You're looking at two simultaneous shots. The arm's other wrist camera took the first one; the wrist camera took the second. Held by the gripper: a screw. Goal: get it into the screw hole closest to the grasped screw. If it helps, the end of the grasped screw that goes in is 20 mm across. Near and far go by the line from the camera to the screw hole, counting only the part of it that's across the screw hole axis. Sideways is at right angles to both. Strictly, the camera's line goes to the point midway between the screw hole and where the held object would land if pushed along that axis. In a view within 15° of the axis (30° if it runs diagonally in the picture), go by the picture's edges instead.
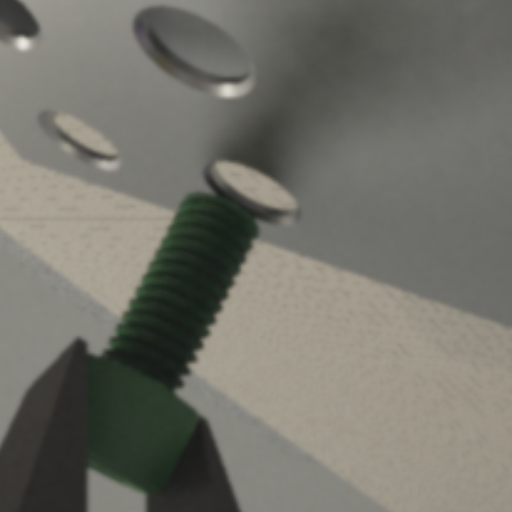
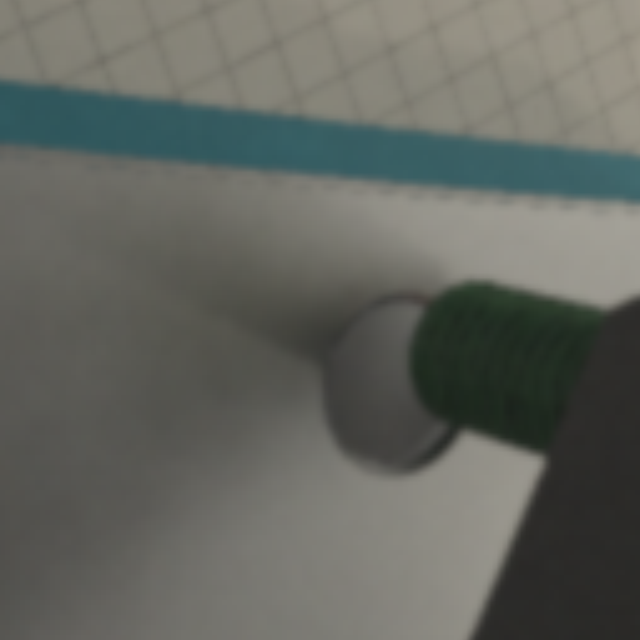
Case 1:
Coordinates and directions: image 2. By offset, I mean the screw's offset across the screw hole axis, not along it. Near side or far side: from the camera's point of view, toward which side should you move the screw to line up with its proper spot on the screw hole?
Near side
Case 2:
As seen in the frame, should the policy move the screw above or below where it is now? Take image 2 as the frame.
Below
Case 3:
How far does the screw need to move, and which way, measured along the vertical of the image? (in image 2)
6.5 mm toward the bottom
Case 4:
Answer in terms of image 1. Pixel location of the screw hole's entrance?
[251, 194]
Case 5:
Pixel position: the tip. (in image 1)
[222, 214]
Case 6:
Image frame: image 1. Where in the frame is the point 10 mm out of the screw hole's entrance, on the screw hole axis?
[231, 231]
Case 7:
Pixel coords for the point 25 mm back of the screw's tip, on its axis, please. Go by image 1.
[174, 308]
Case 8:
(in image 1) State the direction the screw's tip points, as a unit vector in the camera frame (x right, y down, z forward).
[0.46, -0.83, 0.33]
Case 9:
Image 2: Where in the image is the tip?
[468, 353]
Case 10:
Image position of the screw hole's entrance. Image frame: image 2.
[402, 385]
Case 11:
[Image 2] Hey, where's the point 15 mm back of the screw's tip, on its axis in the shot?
[539, 373]
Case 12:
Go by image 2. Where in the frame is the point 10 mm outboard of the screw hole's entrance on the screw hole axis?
[449, 400]
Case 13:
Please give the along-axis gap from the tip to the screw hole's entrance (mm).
4.6
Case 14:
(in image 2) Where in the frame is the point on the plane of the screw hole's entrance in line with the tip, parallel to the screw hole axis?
[447, 347]
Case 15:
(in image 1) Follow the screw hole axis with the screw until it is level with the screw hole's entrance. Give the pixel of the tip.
[231, 198]
